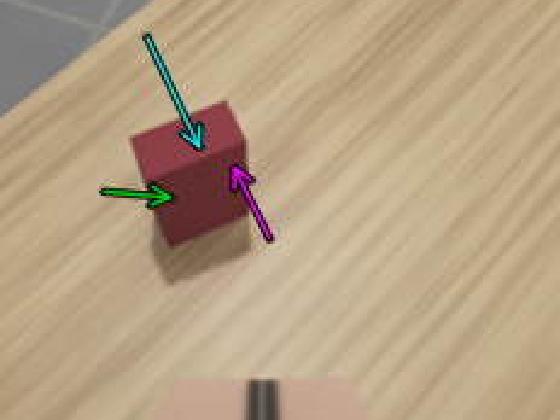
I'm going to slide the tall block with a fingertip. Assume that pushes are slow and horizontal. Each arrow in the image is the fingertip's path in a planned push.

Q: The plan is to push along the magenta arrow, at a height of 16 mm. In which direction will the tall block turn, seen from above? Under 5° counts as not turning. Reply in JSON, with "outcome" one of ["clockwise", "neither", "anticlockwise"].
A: {"outcome": "anticlockwise"}
